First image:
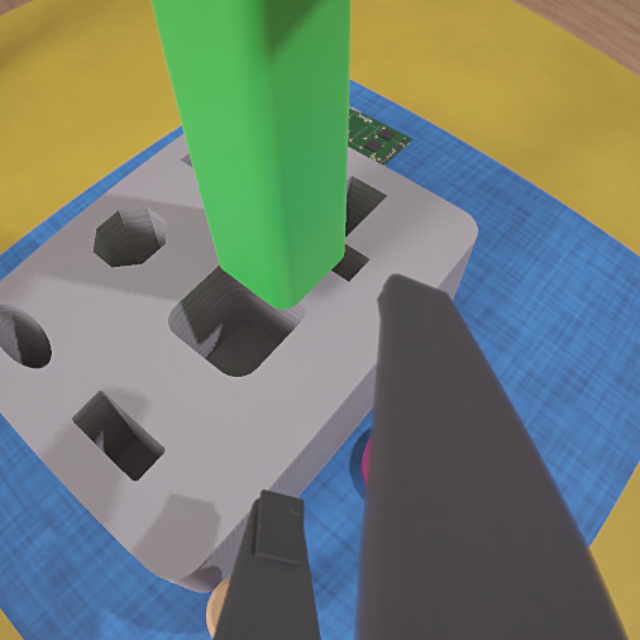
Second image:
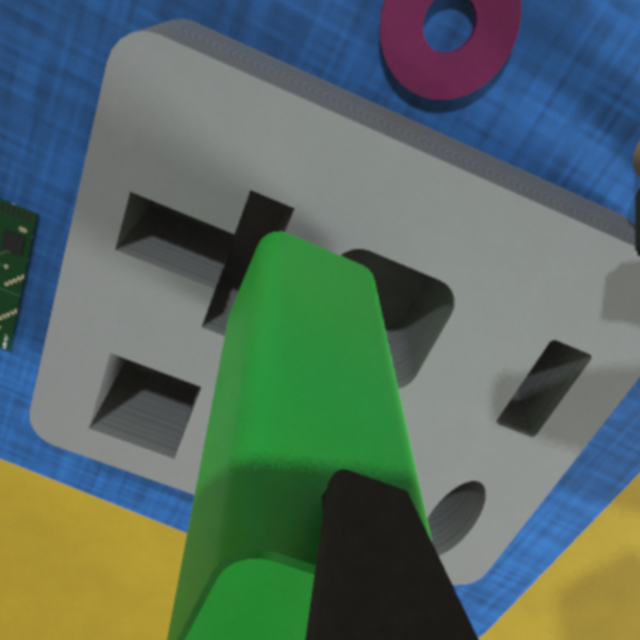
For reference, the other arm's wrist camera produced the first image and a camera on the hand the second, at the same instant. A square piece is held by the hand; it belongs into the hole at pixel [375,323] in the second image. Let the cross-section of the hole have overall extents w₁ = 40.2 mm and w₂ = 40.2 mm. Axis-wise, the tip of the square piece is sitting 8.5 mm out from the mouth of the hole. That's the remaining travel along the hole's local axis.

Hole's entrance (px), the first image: [236, 314]
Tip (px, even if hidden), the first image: [281, 256]
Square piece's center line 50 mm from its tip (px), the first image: [269, 158]
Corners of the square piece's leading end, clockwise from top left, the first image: [215, 262], [278, 205], [348, 250], [285, 314]
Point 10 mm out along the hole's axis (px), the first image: [233, 299]
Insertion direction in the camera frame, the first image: [-0.01, 0.52, 0.85]
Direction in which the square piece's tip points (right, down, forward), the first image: [0.03, 0.49, 0.87]
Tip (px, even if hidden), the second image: [299, 303]
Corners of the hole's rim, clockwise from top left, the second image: [343, 239], [465, 290], [404, 397], [292, 353]
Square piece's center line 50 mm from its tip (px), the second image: [299, 386]
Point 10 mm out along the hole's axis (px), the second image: [377, 336]
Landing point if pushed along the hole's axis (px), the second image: [300, 292]
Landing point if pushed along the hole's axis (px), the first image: [282, 270]
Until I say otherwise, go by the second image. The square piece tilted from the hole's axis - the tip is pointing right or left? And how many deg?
Left, 3 degrees
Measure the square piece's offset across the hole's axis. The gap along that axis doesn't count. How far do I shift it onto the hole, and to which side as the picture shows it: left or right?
23.2 mm to the right
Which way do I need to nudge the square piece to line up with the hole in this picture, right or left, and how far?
Right, 23.2 mm
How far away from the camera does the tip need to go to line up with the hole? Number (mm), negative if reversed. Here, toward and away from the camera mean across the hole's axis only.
10.6
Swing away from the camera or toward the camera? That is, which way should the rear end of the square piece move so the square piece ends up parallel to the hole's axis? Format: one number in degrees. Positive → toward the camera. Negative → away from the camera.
1
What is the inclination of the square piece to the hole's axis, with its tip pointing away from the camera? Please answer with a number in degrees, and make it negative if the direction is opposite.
-1
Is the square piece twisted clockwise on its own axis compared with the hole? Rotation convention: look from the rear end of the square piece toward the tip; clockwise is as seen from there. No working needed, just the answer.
Yes
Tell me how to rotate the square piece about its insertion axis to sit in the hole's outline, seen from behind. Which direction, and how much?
Counterclockwise, 2 degrees
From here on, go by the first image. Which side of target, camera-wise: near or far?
Far.
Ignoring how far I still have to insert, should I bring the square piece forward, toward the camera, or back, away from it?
I should bring it forward.
